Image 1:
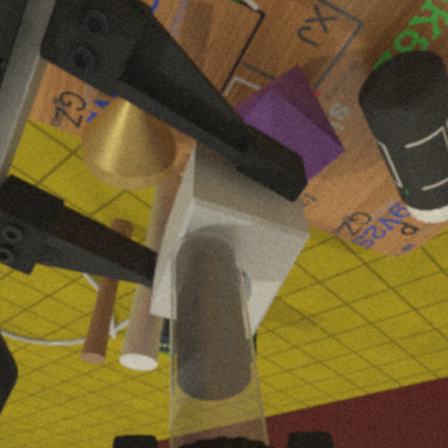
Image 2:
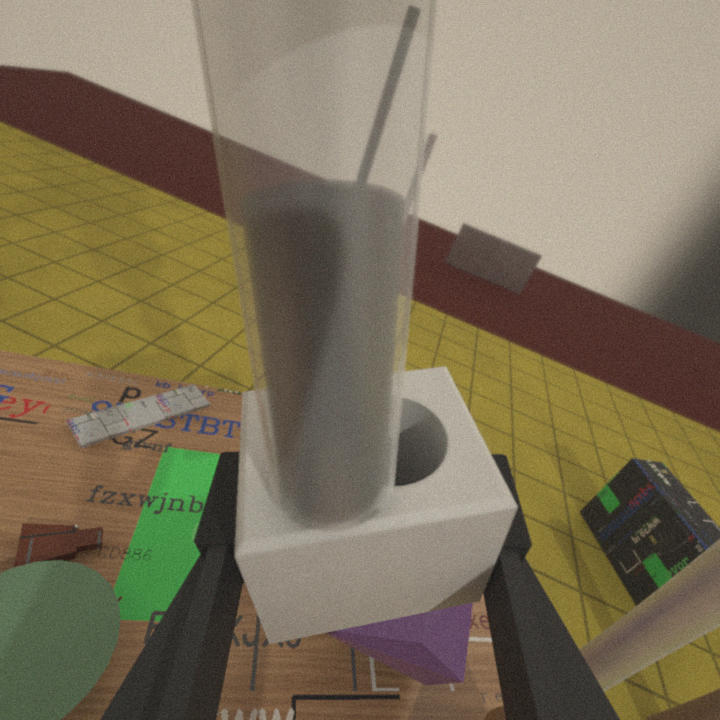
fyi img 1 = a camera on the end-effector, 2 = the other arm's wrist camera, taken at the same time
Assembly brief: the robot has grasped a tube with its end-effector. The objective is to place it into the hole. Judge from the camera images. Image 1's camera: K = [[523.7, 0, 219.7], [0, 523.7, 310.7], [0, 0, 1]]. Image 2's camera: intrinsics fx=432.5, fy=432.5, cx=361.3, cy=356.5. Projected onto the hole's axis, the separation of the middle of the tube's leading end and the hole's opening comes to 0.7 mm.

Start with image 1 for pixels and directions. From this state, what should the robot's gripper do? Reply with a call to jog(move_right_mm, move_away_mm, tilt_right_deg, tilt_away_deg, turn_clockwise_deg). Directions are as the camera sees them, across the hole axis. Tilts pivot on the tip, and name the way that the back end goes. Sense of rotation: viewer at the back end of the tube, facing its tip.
jog(3.1, 11.3, -3, -3, 0)
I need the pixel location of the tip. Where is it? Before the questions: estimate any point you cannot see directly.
(204, 256)
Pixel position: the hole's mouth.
(217, 290)
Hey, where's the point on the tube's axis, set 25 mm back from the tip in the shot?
(210, 330)
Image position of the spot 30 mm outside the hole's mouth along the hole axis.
(218, 377)
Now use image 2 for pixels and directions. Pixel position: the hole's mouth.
(389, 436)
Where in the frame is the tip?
(333, 479)
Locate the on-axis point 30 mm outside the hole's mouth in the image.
(398, 259)
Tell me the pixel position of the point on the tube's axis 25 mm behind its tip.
(327, 324)
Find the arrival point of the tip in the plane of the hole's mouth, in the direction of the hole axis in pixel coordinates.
(333, 482)
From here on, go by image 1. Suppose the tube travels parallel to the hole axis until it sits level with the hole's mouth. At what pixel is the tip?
(205, 254)
